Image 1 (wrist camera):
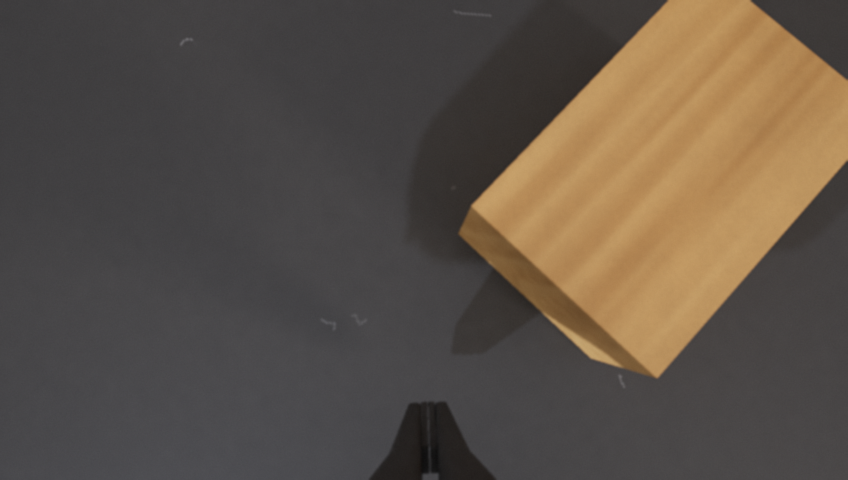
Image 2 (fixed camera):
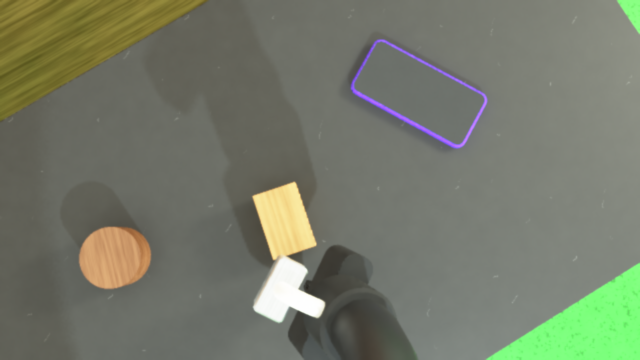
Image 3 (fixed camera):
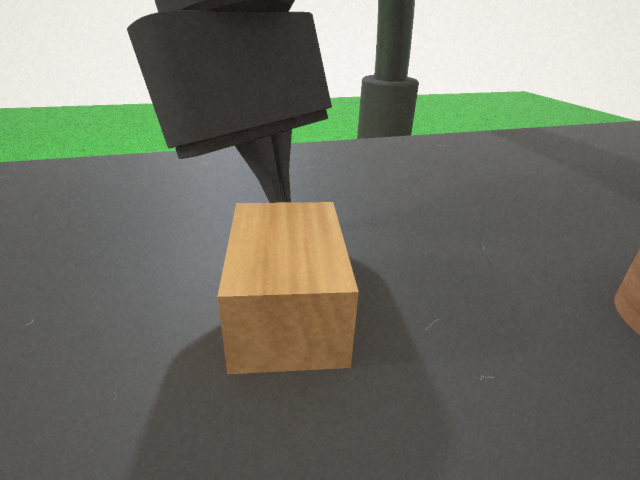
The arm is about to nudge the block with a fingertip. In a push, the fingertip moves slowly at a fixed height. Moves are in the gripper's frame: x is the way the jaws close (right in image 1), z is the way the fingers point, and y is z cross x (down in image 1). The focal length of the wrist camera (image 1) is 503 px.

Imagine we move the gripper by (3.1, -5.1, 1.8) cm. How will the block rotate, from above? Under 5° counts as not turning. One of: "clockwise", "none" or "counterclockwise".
clockwise
